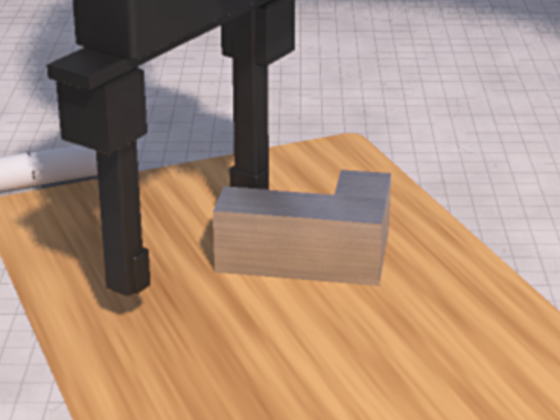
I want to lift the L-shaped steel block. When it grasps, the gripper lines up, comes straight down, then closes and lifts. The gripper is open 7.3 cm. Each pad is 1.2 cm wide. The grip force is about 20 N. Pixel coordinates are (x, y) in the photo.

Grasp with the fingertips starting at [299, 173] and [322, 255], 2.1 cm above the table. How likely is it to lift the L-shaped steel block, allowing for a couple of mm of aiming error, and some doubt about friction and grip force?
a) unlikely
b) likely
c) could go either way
b
